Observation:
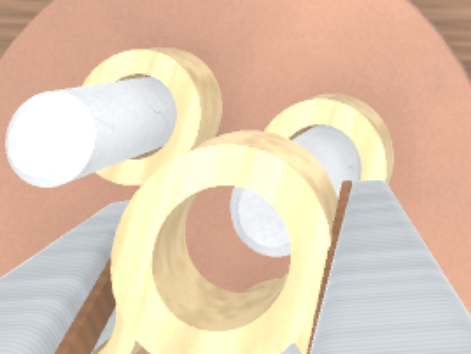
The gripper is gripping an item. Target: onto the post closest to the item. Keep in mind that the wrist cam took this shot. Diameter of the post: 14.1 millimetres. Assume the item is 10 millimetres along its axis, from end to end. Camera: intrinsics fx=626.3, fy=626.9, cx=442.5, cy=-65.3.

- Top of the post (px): x=272, y=209
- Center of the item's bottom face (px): x=246, y=228
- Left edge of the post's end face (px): x=238, y=208
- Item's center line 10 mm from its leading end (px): x=223, y=255
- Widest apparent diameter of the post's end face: 74 px
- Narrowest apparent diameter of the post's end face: 69 px
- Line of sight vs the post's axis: 23°
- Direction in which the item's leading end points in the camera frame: [-0.04, 0.14, 0.99]
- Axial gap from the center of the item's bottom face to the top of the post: 7.4 mm
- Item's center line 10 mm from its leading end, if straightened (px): x=214, y=255
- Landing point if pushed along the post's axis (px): x=265, y=211

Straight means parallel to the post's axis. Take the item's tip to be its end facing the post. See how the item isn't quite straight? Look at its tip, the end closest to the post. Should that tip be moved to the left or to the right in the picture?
Right

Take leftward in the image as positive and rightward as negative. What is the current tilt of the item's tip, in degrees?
6°

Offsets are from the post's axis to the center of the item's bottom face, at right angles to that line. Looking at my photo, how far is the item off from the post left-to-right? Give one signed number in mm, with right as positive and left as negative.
-1.1 mm

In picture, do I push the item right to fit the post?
Yes

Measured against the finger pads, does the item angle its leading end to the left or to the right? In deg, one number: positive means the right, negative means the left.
-6
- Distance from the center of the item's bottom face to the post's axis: 1.2 mm
